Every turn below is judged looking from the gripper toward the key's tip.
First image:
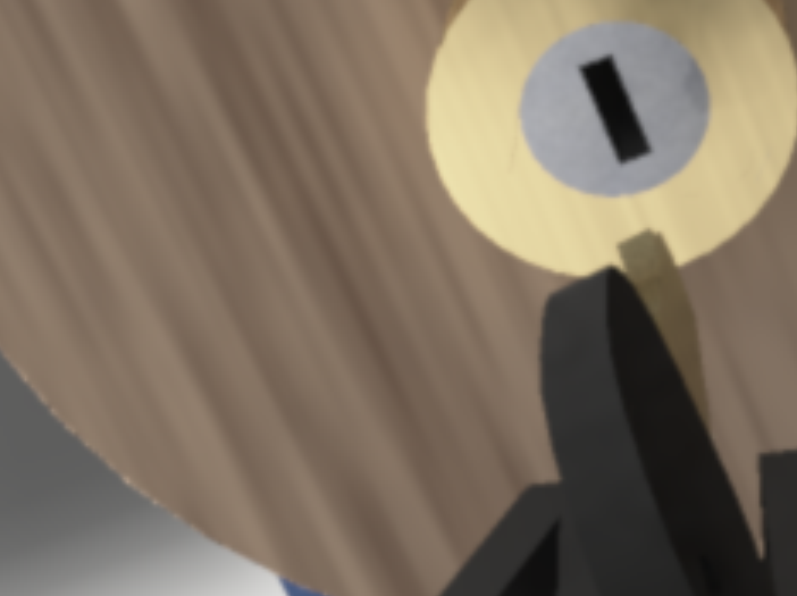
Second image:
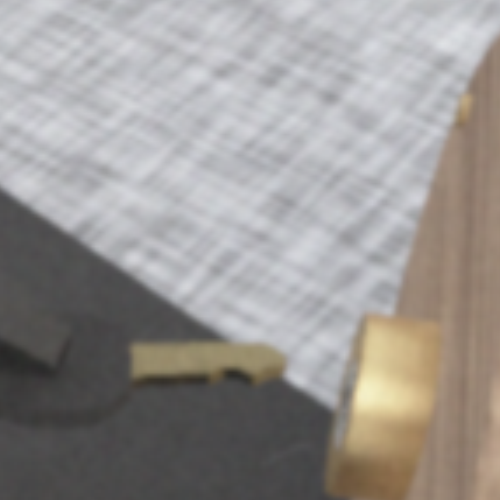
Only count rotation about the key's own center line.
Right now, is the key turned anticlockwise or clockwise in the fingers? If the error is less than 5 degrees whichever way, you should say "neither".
anticlockwise
